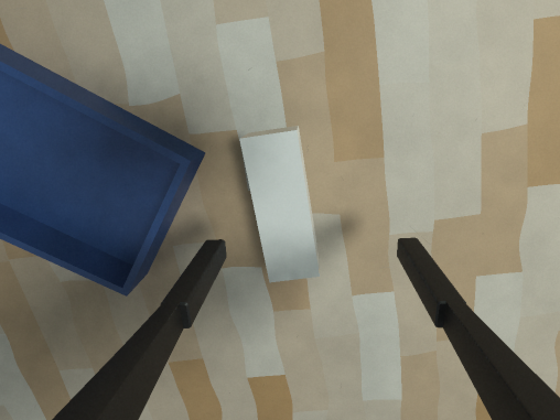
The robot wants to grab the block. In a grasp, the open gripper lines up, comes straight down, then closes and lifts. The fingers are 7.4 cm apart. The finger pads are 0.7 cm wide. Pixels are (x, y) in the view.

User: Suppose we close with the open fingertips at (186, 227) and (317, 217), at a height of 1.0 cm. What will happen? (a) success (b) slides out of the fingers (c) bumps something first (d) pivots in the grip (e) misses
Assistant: a
